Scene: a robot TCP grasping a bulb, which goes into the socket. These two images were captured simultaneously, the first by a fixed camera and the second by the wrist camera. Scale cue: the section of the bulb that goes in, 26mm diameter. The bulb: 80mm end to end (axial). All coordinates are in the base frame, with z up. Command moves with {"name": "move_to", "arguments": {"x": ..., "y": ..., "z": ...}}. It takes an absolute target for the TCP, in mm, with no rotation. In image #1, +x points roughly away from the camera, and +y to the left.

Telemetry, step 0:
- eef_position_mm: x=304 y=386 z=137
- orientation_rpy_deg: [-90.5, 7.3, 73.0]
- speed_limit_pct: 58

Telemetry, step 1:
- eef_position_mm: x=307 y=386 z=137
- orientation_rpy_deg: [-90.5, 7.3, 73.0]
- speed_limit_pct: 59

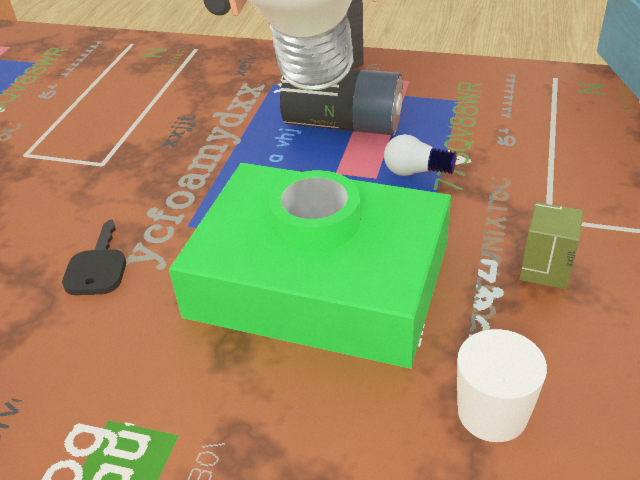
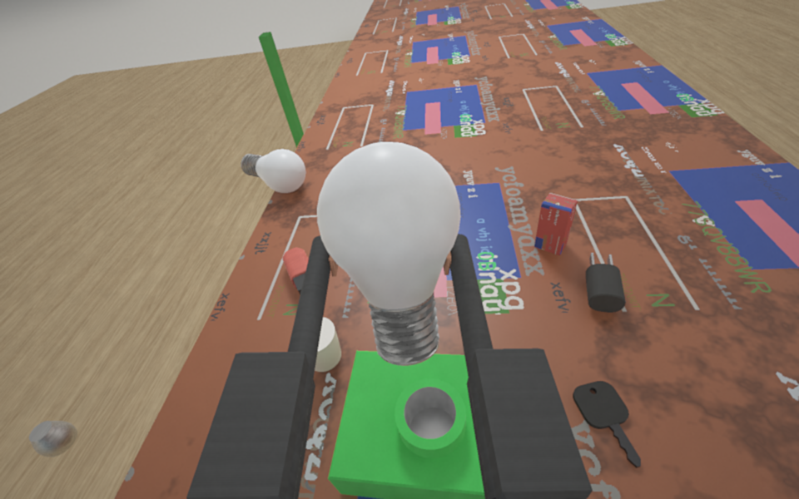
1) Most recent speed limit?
59%
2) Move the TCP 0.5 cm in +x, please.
{"name": "move_to", "arguments": {"x": 312, "y": 386, "z": 137}}
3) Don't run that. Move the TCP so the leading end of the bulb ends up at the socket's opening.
{"name": "move_to", "arguments": {"x": 310, "y": 390, "z": 77}}
